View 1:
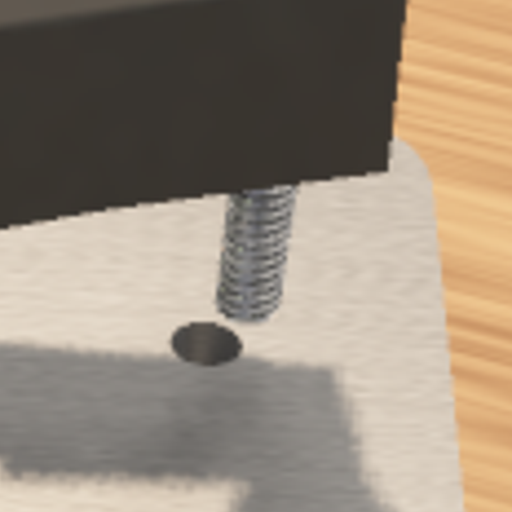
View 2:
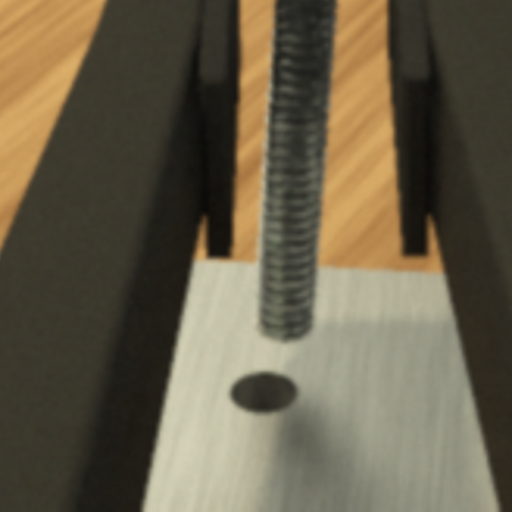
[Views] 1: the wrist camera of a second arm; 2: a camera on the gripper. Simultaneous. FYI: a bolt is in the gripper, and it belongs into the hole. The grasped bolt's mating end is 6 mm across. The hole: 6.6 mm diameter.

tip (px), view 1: (247, 305)
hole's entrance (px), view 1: (206, 343)
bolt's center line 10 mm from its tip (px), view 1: (259, 216)
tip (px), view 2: (283, 325)
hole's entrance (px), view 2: (263, 392)
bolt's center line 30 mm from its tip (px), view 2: (302, 53)
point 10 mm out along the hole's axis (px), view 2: (261, 302)
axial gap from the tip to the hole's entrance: 5.7 mm
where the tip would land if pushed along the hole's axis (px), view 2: (284, 375)
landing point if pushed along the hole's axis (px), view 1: (238, 356)

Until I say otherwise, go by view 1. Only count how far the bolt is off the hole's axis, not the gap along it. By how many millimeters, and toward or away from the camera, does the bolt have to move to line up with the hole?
1.3 mm away from the camera.

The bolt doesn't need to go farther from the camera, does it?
Yes, it does.

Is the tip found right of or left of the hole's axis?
right

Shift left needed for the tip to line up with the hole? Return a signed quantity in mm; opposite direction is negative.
+3.1

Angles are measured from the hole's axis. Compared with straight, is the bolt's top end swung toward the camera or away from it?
The top end is swung toward the camera.

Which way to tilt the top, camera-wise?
Away from the camera.
